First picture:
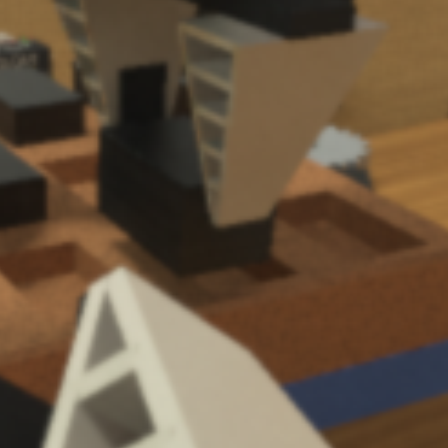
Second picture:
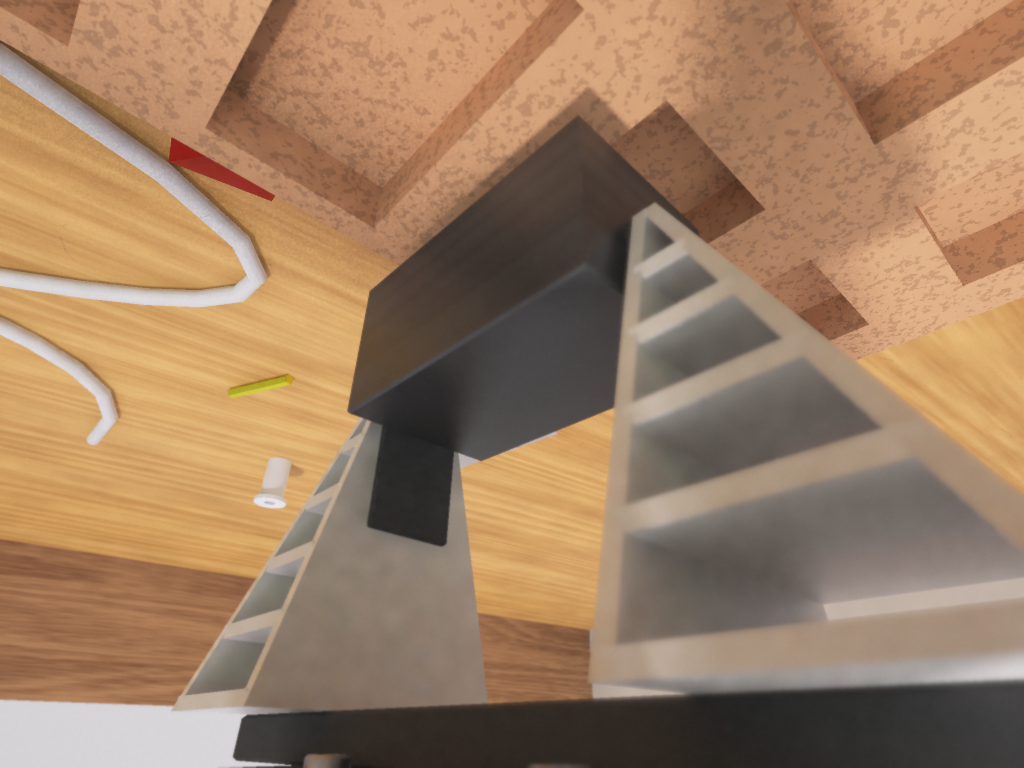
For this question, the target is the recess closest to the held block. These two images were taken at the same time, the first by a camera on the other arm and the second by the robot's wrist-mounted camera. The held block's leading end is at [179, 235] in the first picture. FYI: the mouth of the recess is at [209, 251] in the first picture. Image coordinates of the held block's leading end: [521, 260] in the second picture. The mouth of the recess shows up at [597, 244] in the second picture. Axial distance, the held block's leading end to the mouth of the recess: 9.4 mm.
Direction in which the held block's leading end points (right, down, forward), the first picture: [-0.02, 0.82, 0.57]
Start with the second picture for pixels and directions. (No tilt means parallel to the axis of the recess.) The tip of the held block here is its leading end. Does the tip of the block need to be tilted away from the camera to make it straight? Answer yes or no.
yes
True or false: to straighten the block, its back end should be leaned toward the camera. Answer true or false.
true
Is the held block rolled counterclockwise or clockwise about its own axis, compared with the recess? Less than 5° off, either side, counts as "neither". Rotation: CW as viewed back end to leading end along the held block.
neither
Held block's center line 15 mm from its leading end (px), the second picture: [520, 336]
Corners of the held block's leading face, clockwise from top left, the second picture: [373, 289], [577, 116], [693, 227], [487, 348]
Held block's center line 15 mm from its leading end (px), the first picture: [183, 183]
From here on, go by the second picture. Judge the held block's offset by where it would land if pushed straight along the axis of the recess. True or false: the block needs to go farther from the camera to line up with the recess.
True
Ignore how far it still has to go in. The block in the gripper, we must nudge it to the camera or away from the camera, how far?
Away from the camera, 6.6 mm.
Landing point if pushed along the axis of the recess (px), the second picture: [522, 220]
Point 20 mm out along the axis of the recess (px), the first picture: [214, 184]
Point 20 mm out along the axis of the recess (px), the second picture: [604, 333]
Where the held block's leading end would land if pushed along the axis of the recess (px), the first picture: [178, 266]
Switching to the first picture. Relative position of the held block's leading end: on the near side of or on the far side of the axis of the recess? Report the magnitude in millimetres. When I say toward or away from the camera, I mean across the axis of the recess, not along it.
Near side, 11.8 mm
